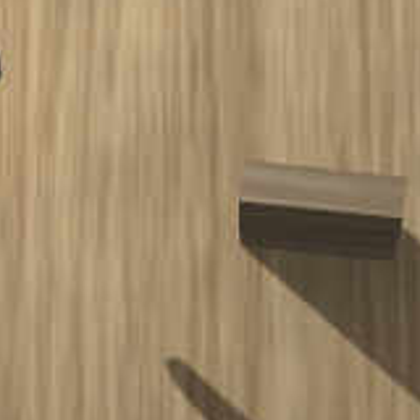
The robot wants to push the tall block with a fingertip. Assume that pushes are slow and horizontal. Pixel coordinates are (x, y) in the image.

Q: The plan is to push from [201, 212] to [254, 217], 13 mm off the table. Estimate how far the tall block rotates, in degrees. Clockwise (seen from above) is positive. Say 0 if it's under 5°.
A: 0
